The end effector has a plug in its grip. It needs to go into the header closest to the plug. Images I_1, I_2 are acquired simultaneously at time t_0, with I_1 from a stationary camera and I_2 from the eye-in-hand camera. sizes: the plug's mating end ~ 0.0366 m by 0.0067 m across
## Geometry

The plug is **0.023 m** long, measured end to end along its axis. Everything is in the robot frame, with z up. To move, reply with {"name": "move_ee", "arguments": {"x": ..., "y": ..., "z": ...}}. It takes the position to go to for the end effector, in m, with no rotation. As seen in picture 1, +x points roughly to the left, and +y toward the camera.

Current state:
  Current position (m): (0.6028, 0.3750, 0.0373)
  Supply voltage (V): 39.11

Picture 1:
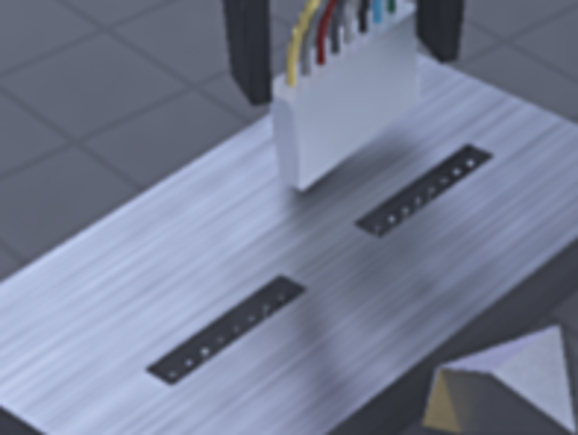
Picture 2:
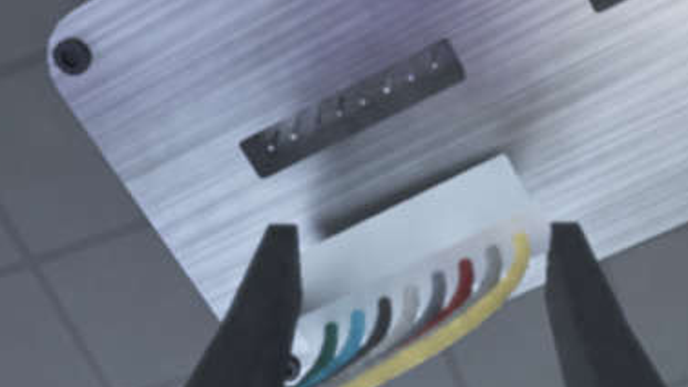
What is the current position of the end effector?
(0.6028, 0.3750, 0.0373)

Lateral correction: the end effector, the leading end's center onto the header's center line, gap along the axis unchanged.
{"name": "move_ee", "arguments": {"x": 0.5875, "y": 0.3867, "z": 0.0373}}
